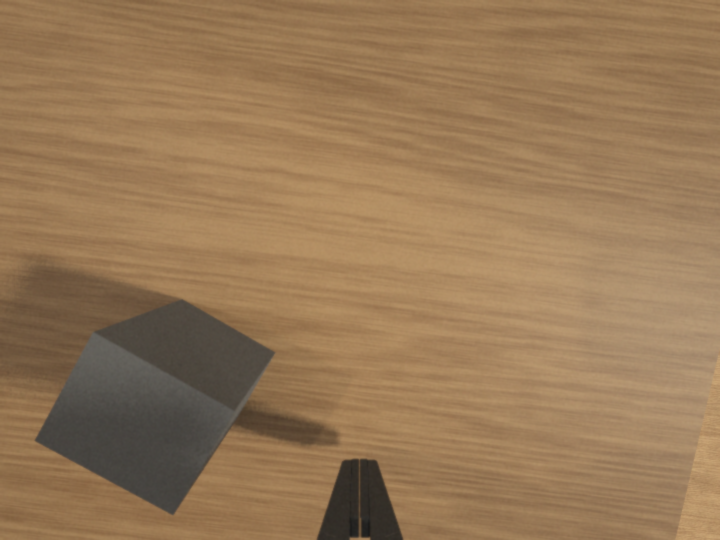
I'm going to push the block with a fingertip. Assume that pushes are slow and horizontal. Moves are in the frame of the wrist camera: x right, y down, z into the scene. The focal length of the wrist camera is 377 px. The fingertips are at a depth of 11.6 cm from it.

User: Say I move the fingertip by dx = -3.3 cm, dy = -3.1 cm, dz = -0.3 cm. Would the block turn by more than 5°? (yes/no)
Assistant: yes

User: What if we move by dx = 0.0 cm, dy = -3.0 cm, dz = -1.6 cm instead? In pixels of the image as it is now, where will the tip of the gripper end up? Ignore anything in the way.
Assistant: [359, 384]

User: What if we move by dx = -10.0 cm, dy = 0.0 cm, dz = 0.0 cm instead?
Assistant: [34, 466]

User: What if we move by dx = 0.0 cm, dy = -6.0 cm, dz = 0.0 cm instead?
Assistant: [359, 273]

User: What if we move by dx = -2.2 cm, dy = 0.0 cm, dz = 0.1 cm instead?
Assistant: [288, 463]

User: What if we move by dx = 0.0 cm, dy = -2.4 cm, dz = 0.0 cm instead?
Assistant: [359, 388]
